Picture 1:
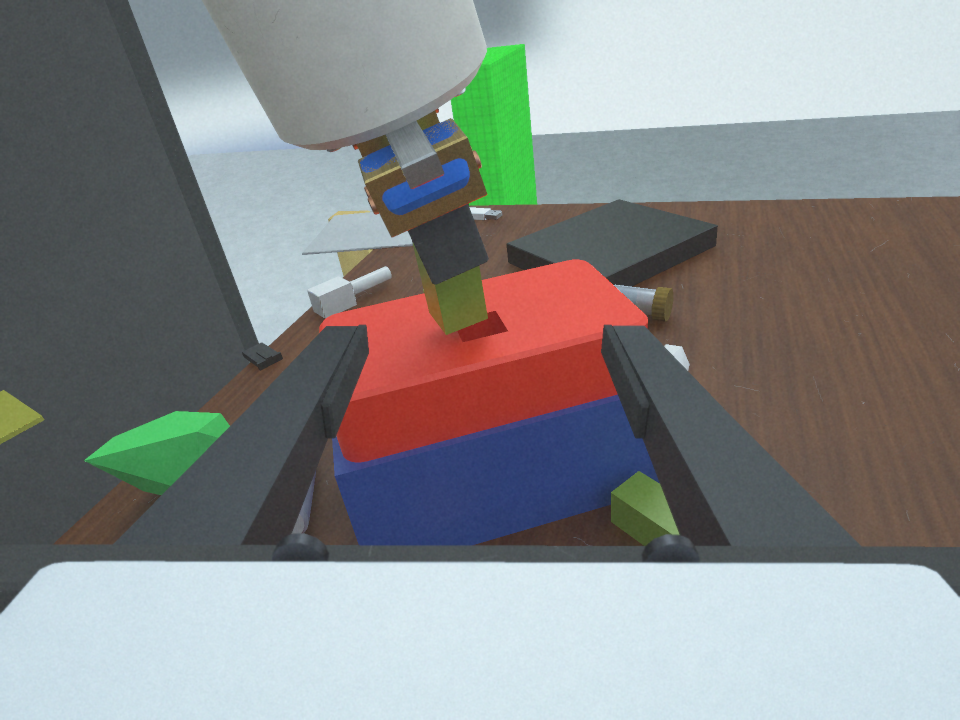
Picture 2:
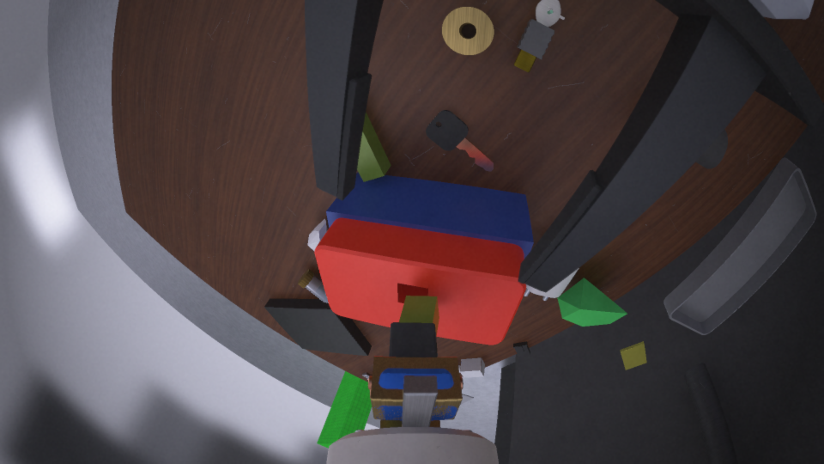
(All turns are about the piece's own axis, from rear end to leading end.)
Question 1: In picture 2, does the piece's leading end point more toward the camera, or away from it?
away
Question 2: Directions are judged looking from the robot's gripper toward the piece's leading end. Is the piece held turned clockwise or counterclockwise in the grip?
counterclockwise
